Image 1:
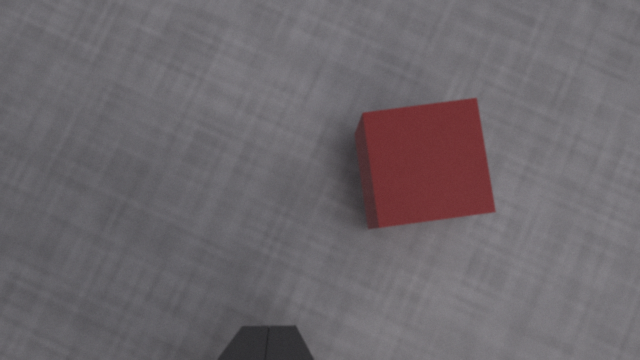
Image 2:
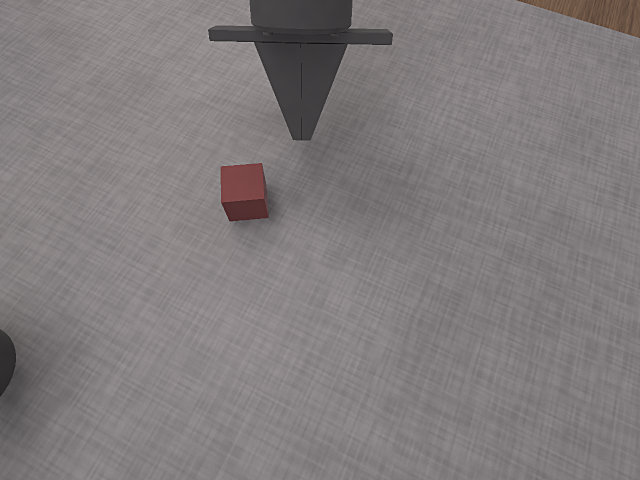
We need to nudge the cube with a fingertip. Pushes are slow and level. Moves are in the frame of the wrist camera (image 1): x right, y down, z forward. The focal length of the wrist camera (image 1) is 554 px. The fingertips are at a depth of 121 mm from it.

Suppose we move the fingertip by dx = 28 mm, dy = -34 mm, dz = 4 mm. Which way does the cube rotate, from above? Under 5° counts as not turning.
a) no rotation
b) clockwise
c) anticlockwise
a

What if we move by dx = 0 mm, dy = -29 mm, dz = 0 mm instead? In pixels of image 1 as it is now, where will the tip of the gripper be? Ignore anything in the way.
[270, 215]
